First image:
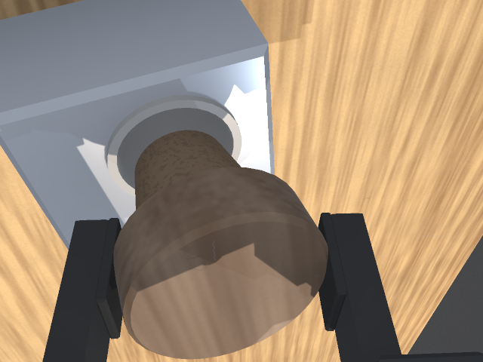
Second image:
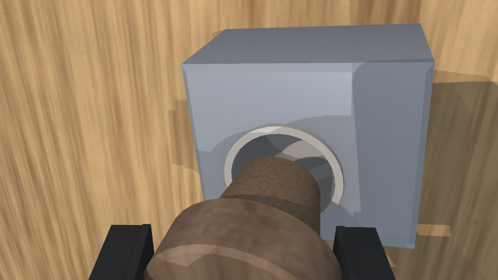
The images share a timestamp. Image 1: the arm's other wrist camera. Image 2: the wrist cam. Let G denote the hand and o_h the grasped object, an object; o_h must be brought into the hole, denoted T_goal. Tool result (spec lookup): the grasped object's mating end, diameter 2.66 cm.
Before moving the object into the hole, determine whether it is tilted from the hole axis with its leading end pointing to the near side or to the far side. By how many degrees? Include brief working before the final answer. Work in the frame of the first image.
If it were straight, the object would be seen about 46° from end-on
It's seen about 40° from end-on
Its tail end leans 46 - 40 = 6° to the near side, so its leading end points to the far side
Final answer: Far side, 6 deg
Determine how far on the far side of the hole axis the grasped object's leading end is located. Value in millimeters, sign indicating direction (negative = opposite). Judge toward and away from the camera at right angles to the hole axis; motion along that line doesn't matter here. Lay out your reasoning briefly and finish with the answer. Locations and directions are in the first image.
The first image: leading end at (181, 169), hole at (177, 155)
The second image: leading end at (278, 190), hole at (281, 180)
Let g be the gap along the axis, d the offset away from the first image's camera, and s the offset to the right in the first image
s ≈ 0.0 mm
In the first image it looks 3.3 mm out along the axis: 0.7 g + 0.71 d = 3.3
In the second image it looks 2.6 mm out along the axis: 0.57 g - 0.77 d + 0.3 s = 2.6
Solving: g = 4.6 mm, d = 0.1 mm
Final answer: 0.1
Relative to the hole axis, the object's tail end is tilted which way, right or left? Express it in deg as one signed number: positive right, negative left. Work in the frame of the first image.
3
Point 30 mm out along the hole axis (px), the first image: (211, 260)
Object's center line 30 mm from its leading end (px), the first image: (221, 267)
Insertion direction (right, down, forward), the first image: [-0.30, -0.71, 0.64]
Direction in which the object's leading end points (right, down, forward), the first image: [-0.33, -0.62, 0.71]
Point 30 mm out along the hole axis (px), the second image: (253, 261)
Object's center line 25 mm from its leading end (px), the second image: (250, 269)
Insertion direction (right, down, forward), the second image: [0.25, -0.46, 0.85]
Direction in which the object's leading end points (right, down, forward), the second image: [0.28, -0.55, 0.78]
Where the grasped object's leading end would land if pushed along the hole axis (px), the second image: (281, 180)
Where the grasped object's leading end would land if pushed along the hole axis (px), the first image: (177, 155)
